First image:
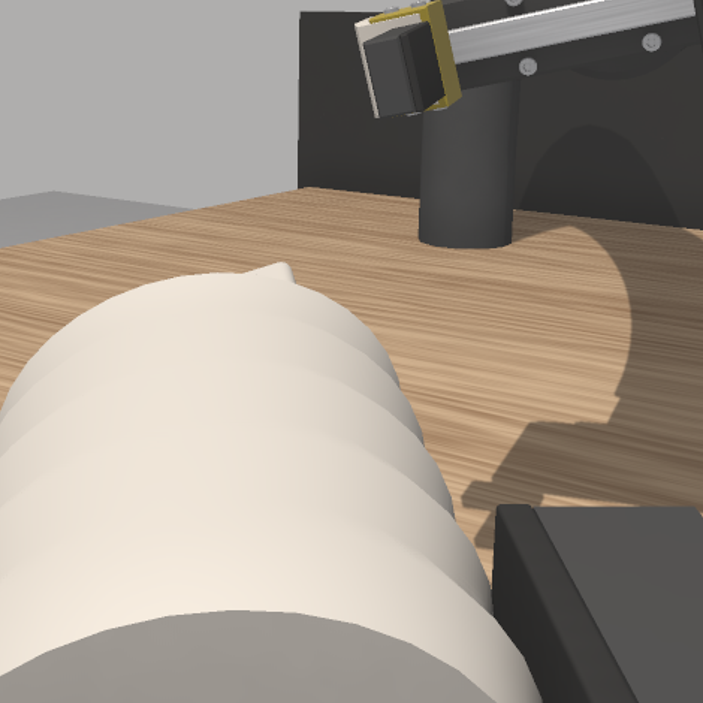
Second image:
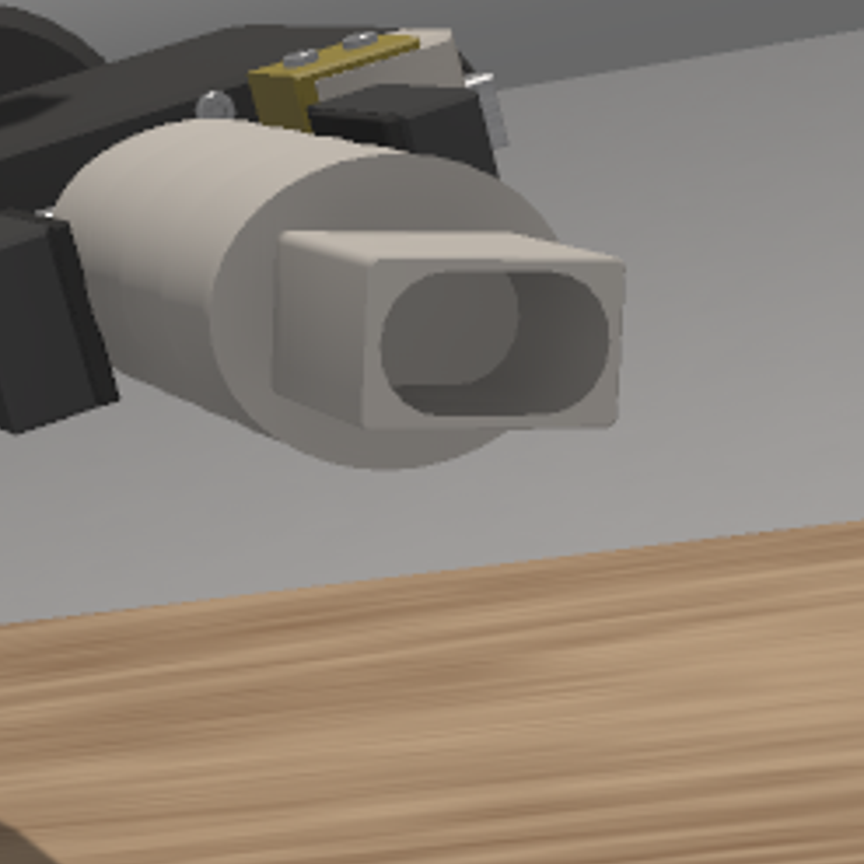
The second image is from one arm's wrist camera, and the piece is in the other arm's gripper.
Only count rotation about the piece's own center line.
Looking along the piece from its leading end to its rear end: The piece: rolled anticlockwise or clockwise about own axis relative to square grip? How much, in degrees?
clockwise, 18°
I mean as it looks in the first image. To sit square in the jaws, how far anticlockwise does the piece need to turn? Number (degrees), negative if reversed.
-18
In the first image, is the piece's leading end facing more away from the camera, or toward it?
away
